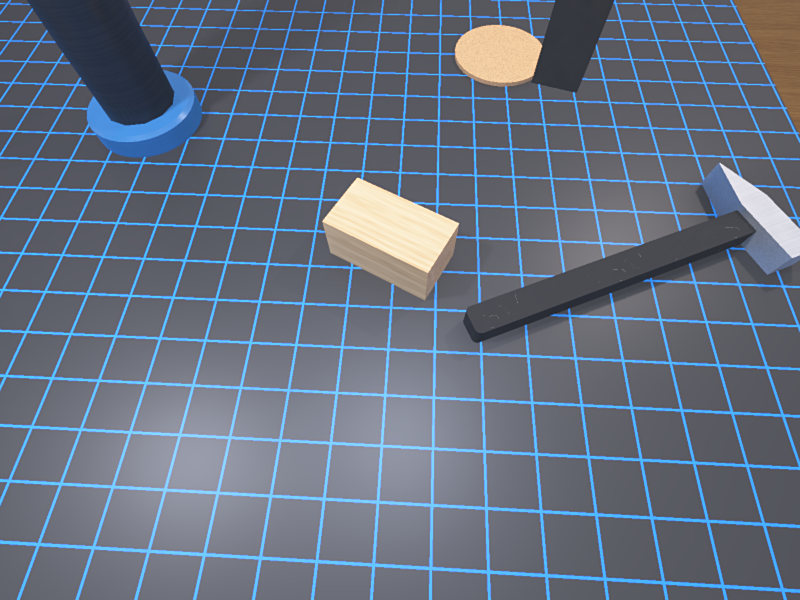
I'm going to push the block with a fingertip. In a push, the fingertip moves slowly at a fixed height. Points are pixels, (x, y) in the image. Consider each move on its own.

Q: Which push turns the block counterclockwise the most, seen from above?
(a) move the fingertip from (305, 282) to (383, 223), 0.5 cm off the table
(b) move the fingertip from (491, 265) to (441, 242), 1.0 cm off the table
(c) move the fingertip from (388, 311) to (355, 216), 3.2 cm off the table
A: (b)

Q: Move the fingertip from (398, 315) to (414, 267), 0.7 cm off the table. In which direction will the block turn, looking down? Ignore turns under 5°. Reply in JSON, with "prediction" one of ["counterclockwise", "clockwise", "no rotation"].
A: {"prediction": "counterclockwise"}

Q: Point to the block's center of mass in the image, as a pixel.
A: (391, 239)
